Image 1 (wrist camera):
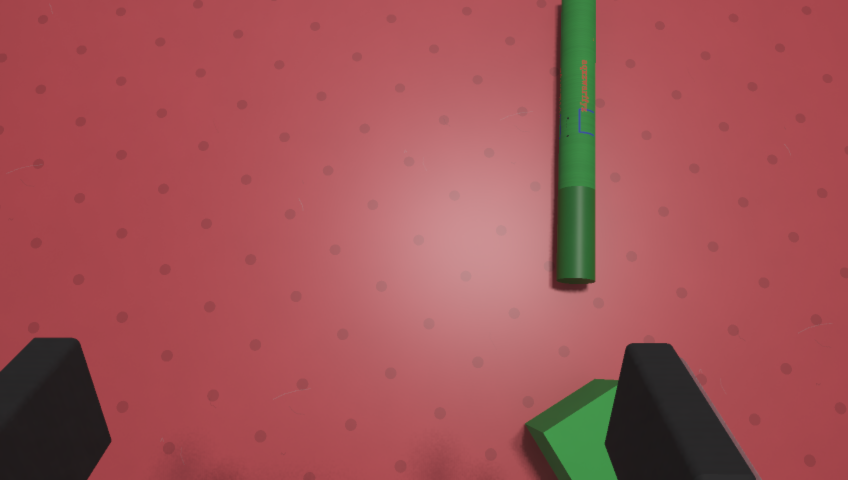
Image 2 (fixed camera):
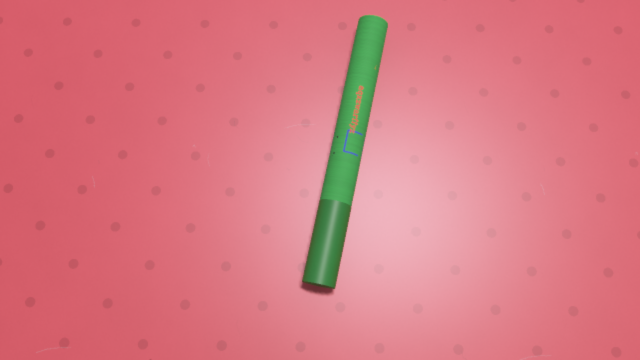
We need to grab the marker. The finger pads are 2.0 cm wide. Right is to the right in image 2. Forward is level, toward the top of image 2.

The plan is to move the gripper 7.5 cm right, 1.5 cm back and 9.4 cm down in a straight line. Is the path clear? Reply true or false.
true
